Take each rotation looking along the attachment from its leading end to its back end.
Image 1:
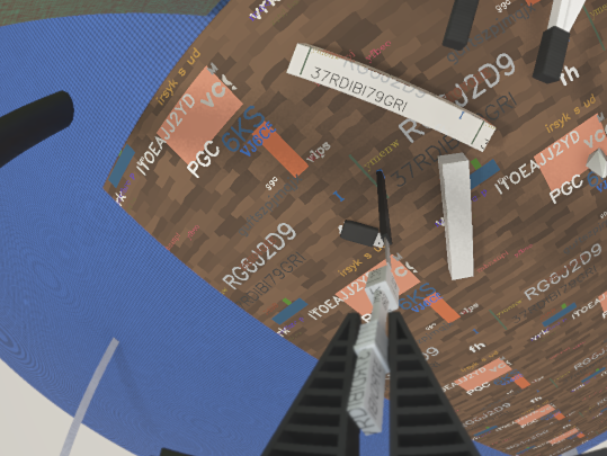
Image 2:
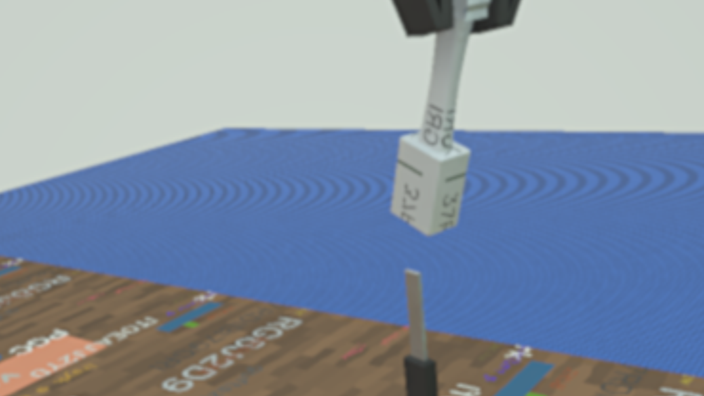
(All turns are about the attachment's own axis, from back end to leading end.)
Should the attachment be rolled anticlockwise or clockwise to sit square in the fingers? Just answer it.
anticlockwise
